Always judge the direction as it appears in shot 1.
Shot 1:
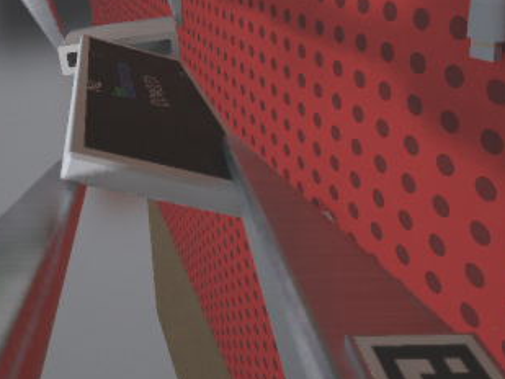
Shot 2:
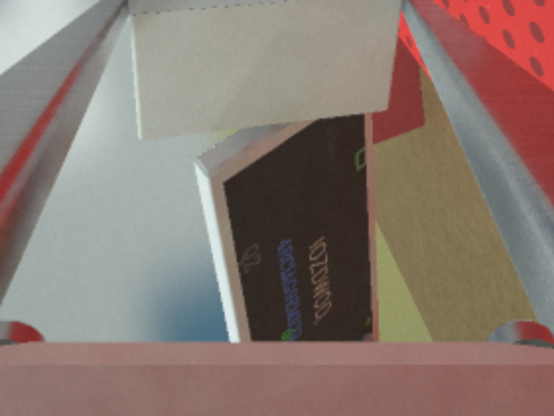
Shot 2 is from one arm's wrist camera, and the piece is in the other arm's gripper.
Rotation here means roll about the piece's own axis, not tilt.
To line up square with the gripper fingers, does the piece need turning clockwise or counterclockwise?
Counterclockwise
